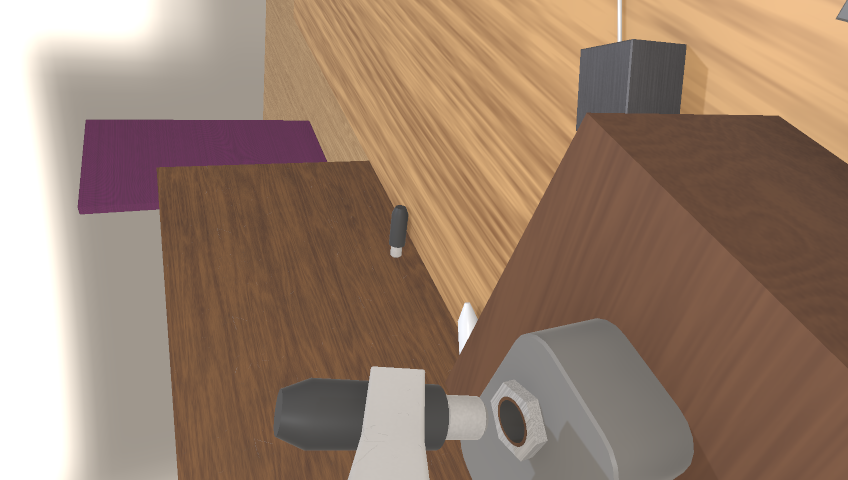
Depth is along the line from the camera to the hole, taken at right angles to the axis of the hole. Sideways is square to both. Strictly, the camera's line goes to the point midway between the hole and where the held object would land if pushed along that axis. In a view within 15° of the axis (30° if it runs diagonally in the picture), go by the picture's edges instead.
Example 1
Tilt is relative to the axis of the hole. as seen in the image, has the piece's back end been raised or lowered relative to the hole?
it's been raised.

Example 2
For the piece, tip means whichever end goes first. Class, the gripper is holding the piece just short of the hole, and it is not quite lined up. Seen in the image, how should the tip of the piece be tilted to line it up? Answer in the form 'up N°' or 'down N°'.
up 14°

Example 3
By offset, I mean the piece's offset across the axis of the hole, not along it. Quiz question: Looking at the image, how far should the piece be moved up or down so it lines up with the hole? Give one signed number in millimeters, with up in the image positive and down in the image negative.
-3.2 mm

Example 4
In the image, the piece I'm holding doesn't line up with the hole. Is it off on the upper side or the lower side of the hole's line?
upper

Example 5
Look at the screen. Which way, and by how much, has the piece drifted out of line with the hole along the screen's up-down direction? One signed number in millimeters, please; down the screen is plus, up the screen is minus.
-3.2 mm

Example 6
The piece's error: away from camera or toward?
Toward the camera.

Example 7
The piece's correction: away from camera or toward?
Away from the camera.

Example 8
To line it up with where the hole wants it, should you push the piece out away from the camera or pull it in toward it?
Push out
